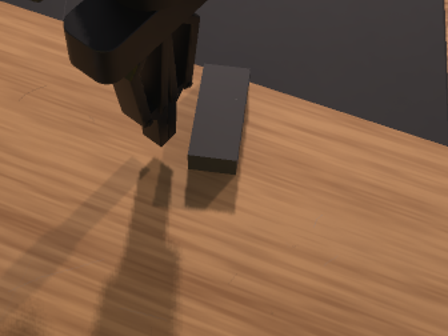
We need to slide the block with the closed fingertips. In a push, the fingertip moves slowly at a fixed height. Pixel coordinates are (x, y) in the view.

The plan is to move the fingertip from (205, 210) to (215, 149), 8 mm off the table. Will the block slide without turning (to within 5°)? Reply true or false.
true
